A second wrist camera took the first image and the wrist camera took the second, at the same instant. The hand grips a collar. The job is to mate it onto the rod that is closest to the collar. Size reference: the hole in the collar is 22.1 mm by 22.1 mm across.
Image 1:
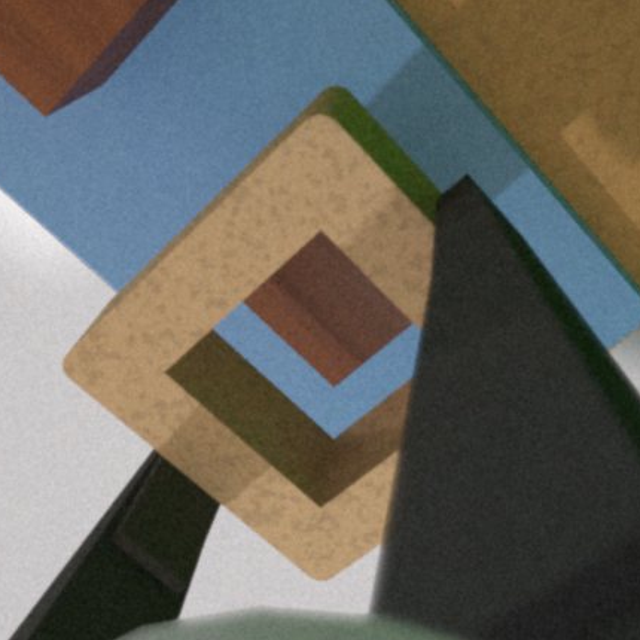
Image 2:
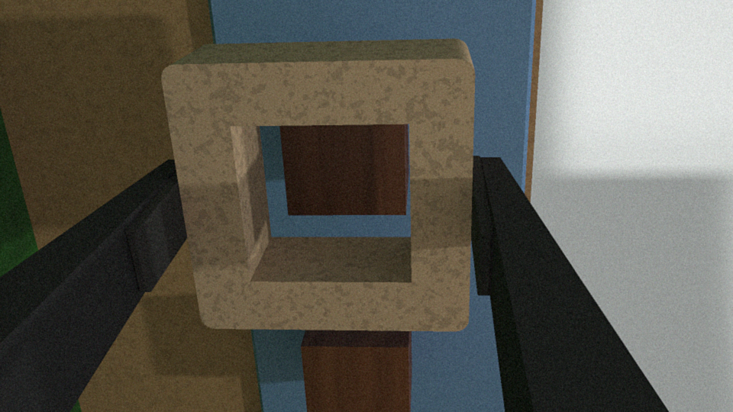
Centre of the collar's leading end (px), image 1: [334, 321]
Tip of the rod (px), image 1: [335, 287]
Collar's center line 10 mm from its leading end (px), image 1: [325, 363]
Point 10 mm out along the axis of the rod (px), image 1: [326, 322]
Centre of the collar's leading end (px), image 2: [337, 169]
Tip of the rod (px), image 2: [343, 159]
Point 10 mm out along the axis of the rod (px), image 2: [335, 182]
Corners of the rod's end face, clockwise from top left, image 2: [277, 100], [403, 98], [406, 215], [288, 215]
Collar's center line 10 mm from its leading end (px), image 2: [328, 196]
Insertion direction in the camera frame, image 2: [0.07, -0.40, 0.91]
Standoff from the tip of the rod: 8 mm
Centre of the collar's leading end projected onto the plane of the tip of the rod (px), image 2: [343, 152]
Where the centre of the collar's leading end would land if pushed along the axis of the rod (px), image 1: [341, 294]

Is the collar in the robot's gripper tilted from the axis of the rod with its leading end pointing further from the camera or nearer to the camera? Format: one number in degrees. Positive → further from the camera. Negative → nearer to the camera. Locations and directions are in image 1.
0

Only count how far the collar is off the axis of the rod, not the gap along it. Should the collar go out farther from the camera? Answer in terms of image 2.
Yes

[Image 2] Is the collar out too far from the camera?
No
